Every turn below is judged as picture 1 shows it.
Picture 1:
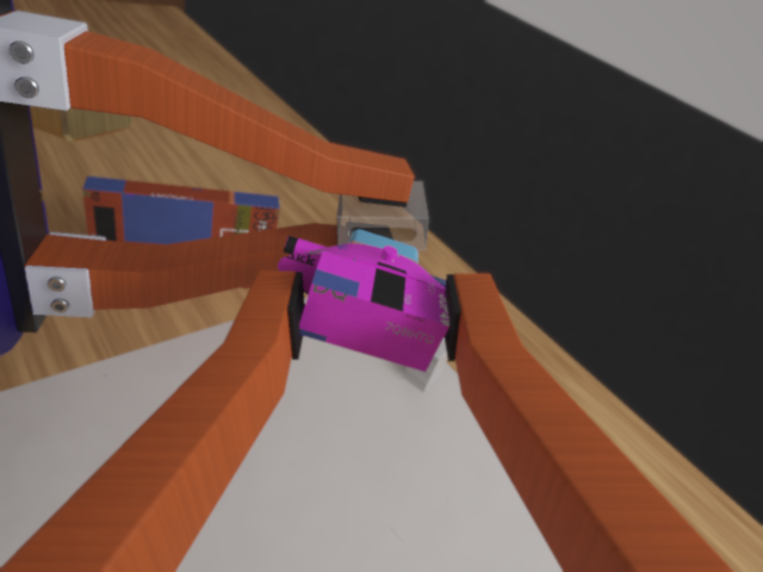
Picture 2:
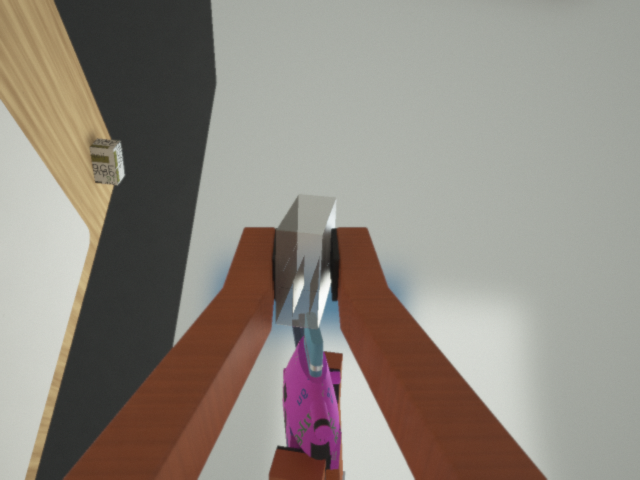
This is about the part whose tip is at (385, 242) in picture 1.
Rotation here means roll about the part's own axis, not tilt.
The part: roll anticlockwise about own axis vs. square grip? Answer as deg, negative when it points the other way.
-17
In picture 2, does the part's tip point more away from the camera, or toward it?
toward
